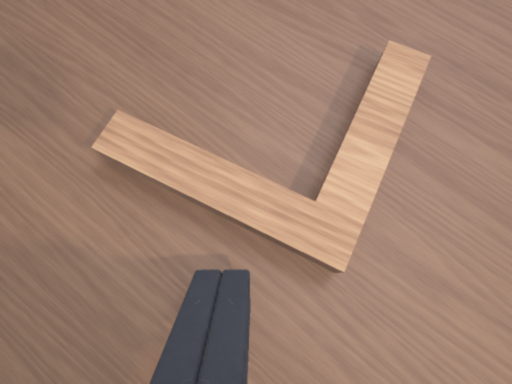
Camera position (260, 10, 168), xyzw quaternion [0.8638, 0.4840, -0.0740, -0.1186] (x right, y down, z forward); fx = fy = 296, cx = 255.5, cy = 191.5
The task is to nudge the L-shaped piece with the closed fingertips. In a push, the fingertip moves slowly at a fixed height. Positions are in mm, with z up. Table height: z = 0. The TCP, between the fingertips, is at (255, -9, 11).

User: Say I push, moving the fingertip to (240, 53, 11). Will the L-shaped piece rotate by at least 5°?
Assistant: Yes.

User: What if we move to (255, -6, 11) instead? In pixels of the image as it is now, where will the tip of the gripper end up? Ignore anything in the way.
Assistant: (227, 287)

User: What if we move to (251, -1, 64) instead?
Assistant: (217, 273)

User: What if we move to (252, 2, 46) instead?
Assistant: (232, 271)

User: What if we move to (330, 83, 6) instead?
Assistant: (456, 323)

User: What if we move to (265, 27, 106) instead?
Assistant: (344, 254)
